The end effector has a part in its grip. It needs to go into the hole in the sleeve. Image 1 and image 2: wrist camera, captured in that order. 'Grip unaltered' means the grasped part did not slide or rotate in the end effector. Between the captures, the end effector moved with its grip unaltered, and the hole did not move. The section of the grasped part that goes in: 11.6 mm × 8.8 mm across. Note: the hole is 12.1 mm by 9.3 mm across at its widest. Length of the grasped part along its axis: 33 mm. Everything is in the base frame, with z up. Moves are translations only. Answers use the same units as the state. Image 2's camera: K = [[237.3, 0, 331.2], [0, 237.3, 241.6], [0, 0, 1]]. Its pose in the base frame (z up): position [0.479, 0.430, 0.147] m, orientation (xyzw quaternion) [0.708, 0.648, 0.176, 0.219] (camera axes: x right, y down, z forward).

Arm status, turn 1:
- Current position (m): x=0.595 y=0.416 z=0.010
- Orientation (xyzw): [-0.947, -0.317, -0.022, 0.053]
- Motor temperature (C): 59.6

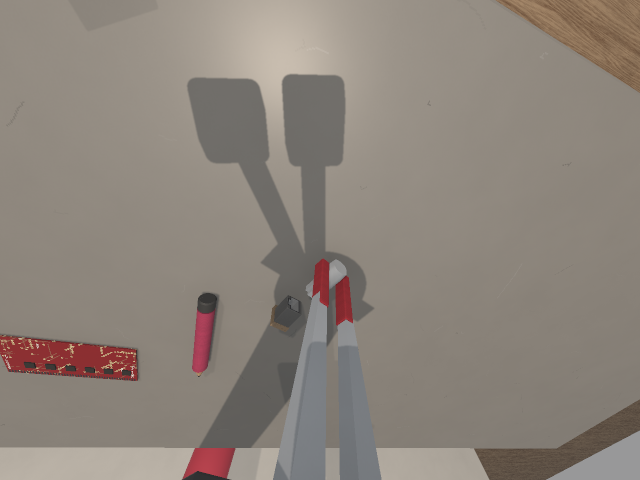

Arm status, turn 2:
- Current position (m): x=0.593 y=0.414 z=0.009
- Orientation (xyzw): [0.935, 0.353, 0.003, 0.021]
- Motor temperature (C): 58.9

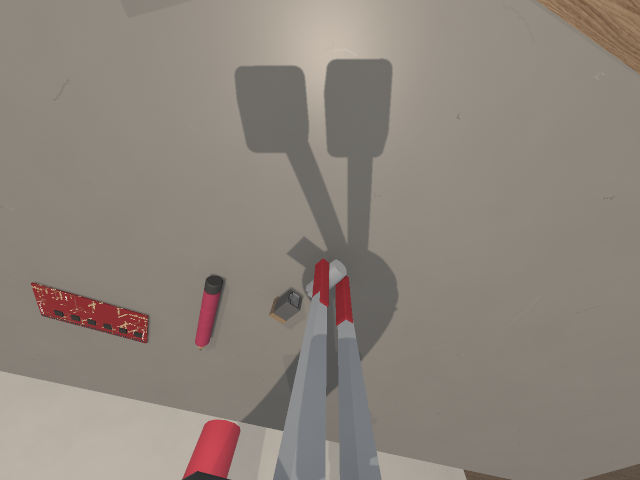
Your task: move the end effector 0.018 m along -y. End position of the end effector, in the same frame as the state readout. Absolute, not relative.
x=0.593 y=0.396 z=0.009
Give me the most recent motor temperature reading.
58.9 C
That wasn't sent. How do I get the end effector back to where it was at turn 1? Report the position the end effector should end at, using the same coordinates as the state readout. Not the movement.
x=0.595 y=0.416 z=0.010
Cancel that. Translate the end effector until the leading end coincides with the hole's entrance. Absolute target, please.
x=0.603 y=0.399 z=0.007
